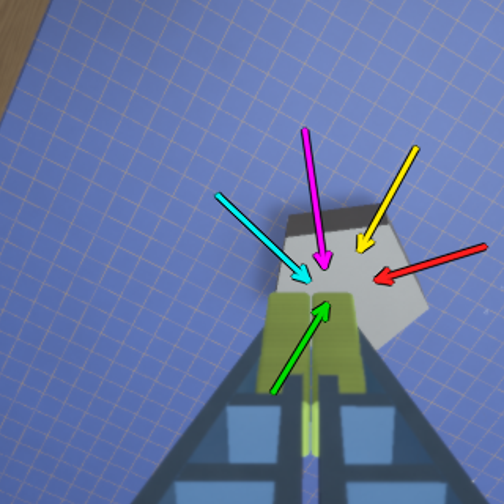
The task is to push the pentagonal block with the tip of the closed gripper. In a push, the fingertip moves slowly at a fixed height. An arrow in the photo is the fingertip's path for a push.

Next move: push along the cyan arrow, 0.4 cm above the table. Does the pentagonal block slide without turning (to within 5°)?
No
